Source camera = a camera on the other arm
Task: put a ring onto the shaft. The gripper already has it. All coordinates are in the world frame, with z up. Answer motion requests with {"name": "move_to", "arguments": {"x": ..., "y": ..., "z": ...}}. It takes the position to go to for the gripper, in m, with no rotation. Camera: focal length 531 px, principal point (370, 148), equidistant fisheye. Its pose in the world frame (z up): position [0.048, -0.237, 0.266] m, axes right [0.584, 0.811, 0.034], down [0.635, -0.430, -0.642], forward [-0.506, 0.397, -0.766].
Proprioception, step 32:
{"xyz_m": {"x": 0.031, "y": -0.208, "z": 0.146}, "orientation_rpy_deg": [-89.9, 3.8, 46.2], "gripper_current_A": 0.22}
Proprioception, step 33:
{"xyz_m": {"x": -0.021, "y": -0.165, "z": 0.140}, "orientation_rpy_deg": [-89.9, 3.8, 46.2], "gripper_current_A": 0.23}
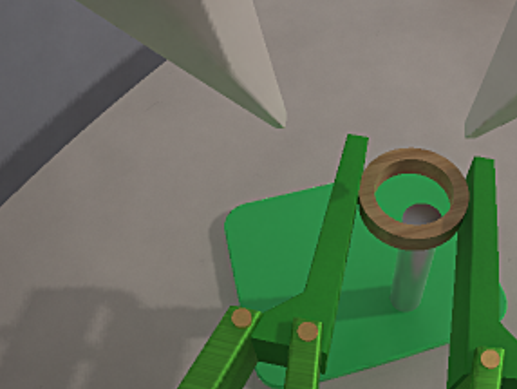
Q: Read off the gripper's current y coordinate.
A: -0.165 m

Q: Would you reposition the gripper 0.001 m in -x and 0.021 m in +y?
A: {"name": "move_to", "arguments": {"x": -0.022, "y": -0.144, "z": 0.140}}

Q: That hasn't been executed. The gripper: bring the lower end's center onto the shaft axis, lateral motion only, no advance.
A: {"name": "move_to", "arguments": {"x": -0.018, "y": -0.162, "z": 0.140}}
